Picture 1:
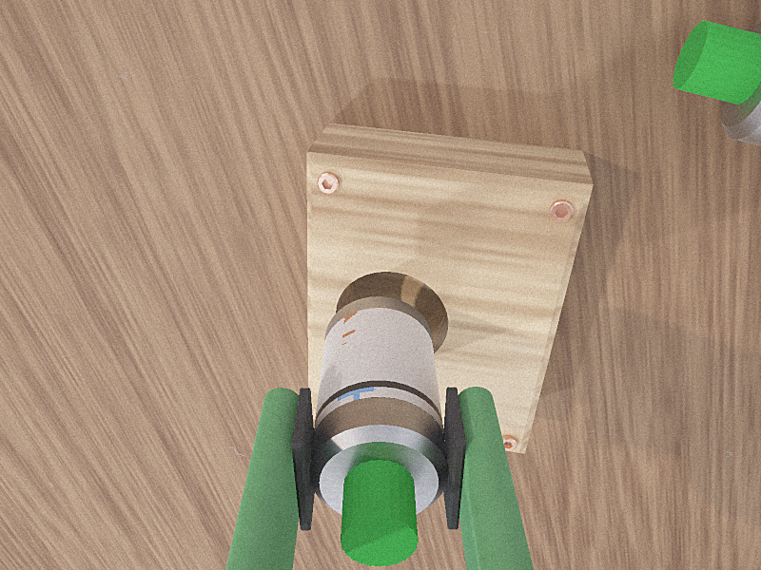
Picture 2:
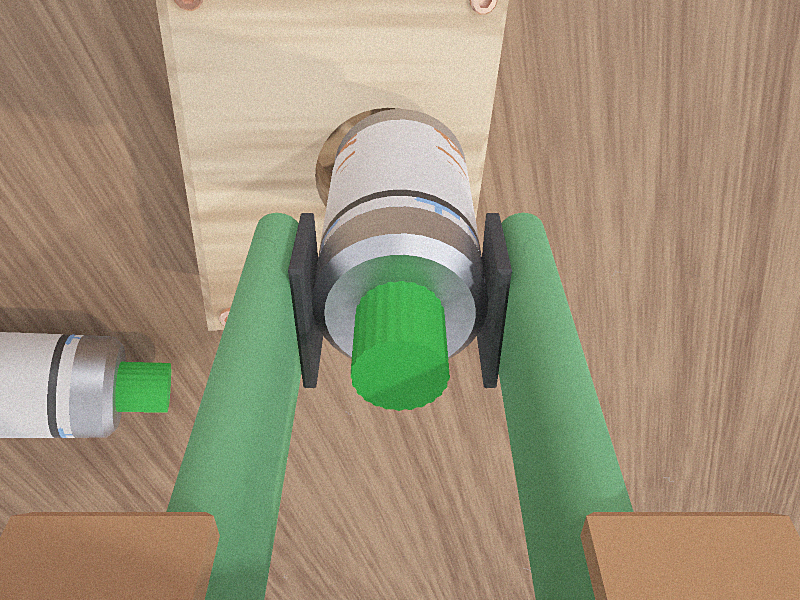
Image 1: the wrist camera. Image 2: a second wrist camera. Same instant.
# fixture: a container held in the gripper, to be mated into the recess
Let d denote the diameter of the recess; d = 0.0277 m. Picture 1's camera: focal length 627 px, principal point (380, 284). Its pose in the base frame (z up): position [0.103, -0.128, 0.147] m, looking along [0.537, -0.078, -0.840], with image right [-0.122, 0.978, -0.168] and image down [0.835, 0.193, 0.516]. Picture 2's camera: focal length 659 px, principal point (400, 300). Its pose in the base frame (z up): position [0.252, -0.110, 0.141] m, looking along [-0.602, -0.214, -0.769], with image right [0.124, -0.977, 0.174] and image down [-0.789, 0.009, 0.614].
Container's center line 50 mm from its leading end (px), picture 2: (400, 338)
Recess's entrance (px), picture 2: (384, 174)
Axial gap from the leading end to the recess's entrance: 3 mm
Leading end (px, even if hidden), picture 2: (400, 167)
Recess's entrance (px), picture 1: (391, 320)
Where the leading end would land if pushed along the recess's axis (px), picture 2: (397, 160)
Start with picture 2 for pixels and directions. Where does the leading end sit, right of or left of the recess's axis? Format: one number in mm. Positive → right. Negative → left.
3
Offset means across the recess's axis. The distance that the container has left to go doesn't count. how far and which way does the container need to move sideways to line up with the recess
3 mm left
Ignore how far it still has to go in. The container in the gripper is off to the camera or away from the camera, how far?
To the camera, 2 mm.
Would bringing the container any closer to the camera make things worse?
Yes
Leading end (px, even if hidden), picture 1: (378, 336)
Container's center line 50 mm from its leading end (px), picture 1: (379, 506)
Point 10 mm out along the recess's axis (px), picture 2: (392, 198)
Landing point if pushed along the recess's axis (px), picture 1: (380, 329)
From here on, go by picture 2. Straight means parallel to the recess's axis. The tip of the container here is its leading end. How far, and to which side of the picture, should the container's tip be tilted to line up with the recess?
10° to the left
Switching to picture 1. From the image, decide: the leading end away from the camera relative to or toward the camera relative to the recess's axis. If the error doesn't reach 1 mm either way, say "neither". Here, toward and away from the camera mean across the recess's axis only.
Away
